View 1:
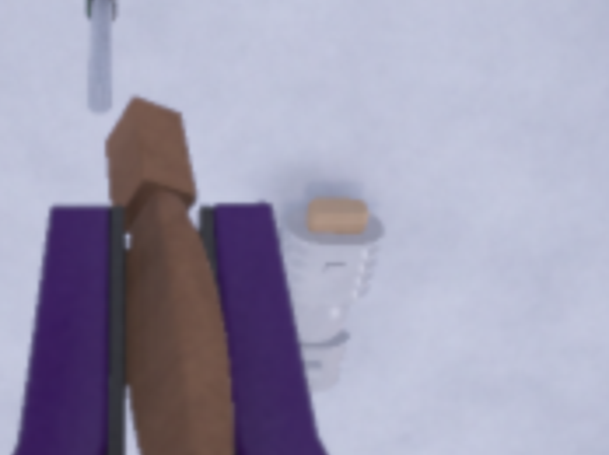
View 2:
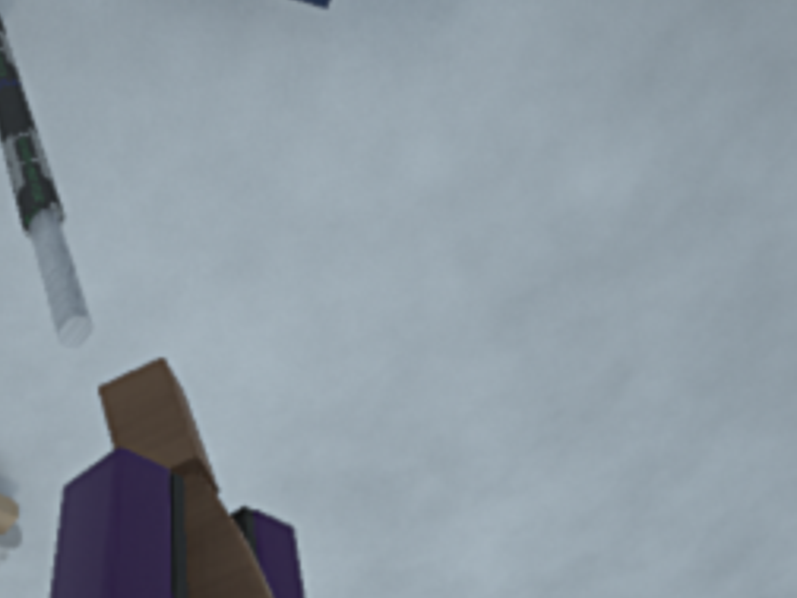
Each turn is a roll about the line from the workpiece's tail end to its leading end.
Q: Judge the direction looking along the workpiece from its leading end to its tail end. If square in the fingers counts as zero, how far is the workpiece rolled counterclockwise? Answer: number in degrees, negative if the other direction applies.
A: 28
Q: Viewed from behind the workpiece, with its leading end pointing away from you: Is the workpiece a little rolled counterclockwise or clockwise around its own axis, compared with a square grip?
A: Clockwise
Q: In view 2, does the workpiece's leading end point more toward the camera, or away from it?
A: Away
